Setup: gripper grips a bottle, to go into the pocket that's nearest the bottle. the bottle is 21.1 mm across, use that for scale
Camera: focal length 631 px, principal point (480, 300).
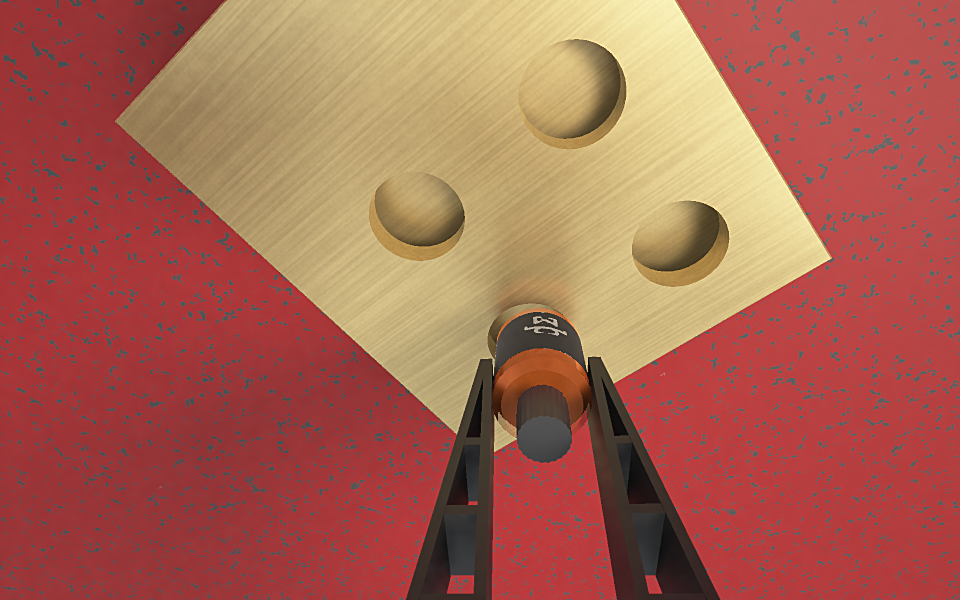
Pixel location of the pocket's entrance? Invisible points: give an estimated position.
(530, 340)

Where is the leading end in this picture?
(538, 343)

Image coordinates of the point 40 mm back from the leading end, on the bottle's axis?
(543, 431)

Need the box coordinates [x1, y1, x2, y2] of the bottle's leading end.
[504, 312, 571, 373]

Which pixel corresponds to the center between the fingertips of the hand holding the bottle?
(540, 383)

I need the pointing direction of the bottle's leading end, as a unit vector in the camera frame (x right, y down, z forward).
[0.06, -0.36, 0.93]

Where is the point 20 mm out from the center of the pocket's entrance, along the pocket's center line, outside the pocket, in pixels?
(533, 388)

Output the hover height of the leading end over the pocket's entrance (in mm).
5.2 mm

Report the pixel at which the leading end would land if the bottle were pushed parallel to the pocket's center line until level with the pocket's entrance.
(537, 332)

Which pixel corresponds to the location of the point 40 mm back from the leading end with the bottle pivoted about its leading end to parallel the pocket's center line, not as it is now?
(547, 458)

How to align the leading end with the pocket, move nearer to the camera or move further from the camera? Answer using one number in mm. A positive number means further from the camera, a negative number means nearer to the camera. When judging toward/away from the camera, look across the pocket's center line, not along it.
2.5

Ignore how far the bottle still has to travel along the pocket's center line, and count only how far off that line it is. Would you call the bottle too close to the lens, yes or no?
Yes

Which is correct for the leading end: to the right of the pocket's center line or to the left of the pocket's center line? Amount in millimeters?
Right, 1.9 mm

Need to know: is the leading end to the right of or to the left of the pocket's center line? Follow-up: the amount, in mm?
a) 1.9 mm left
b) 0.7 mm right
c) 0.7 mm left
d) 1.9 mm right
d

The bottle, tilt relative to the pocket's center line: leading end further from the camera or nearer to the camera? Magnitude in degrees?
Further, 10 degrees

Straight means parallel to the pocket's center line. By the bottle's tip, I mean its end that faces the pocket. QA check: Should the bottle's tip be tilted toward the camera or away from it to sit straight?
The tip should be tilted 10° toward the camera.

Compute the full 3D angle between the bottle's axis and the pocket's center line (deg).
10 degrees
